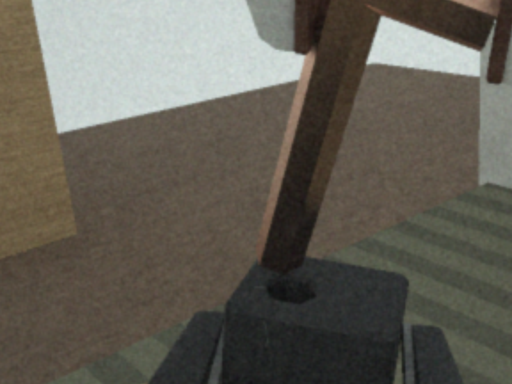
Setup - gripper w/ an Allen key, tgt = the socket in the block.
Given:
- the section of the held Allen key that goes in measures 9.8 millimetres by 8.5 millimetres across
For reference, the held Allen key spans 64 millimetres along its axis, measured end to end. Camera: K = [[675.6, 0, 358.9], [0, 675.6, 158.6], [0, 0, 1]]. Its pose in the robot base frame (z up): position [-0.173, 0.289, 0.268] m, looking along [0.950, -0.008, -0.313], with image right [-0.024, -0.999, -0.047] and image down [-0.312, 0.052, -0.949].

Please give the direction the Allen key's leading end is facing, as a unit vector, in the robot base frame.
[0.28, 0.31, -0.91]
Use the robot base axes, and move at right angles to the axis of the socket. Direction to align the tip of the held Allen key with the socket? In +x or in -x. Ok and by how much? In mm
-x, 5 mm
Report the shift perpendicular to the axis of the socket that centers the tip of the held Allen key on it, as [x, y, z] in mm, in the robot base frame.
[-4.8, -3.2, -0.6]
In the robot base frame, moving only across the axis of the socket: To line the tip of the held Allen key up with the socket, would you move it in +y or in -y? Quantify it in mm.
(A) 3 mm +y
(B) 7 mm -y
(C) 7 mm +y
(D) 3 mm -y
D
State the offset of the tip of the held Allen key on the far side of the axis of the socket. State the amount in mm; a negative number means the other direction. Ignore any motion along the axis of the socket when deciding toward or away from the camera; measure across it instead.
5
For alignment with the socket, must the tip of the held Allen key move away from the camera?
No
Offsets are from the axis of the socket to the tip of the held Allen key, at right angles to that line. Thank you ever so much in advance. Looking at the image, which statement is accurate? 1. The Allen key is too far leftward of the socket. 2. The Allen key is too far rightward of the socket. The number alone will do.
1
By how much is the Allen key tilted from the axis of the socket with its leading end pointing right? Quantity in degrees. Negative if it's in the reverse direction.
-9
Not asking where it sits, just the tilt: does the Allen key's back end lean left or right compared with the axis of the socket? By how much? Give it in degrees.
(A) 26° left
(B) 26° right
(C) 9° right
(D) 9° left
C
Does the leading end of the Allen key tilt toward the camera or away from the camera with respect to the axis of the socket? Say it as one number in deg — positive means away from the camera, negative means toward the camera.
16
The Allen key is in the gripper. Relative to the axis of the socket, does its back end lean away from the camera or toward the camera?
Toward
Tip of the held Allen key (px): (278, 258)
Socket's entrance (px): (291, 288)
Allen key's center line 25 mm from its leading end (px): (307, 158)
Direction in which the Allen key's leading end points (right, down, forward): [-0.27, 0.79, 0.55]
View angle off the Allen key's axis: 47°
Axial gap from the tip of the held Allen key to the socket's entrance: 3 mm
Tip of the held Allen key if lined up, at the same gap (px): (293, 272)
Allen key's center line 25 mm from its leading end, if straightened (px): (287, 137)
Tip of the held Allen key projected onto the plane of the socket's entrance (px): (276, 274)
